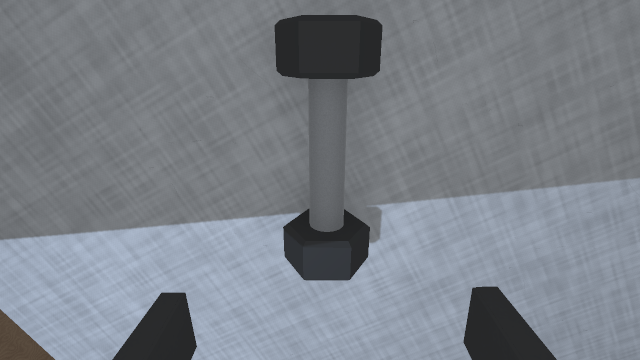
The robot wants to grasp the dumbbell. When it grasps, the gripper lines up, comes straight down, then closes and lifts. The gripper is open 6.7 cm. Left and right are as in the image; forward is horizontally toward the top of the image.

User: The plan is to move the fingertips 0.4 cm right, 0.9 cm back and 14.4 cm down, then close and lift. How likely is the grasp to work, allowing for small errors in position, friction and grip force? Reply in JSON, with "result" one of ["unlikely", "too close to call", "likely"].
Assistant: {"result": "too close to call"}

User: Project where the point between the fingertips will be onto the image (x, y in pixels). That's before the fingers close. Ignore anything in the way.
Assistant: (330, 166)

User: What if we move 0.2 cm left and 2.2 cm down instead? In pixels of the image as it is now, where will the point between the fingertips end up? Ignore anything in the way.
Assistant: (321, 265)

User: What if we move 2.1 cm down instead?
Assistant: (327, 266)
